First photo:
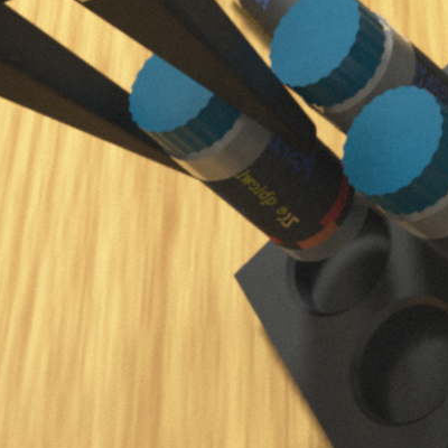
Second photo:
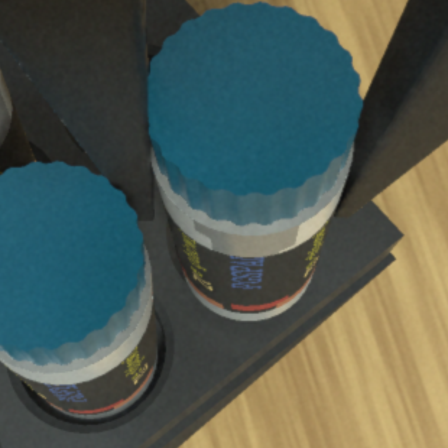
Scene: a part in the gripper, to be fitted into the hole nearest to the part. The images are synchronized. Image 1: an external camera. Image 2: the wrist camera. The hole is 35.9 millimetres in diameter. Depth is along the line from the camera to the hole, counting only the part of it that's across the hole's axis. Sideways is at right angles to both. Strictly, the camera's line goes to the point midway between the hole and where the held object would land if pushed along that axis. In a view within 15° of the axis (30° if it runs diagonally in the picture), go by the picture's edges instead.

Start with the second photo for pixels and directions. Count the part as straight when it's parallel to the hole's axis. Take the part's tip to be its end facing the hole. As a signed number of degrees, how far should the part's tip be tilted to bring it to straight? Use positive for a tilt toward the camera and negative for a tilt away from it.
+3.8°
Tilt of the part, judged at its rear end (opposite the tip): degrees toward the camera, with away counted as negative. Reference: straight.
3.8°
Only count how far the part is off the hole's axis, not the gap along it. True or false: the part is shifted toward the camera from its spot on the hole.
True
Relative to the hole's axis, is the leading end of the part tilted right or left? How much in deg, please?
right, 4.5 degrees
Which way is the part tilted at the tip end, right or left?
Right
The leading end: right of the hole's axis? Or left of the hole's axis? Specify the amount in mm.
right, 2.4 mm
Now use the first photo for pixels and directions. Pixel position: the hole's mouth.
(337, 255)
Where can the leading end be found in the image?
(325, 217)
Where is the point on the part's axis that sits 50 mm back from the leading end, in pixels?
(235, 136)
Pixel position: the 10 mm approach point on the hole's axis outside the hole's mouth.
(318, 243)
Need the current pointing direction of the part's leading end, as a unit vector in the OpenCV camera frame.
[0.48, 0.40, 0.78]
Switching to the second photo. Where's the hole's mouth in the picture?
(244, 233)
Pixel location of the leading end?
(247, 257)
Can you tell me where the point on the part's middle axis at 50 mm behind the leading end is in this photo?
(249, 176)
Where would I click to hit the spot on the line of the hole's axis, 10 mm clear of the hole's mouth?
(248, 218)
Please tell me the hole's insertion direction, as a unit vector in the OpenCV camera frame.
[-0.04, 0.38, 0.93]
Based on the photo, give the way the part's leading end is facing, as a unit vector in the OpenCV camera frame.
[0.05, 0.34, 0.94]
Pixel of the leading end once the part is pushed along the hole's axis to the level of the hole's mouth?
(244, 268)
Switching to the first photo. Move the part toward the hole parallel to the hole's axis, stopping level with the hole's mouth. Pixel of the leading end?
(341, 227)
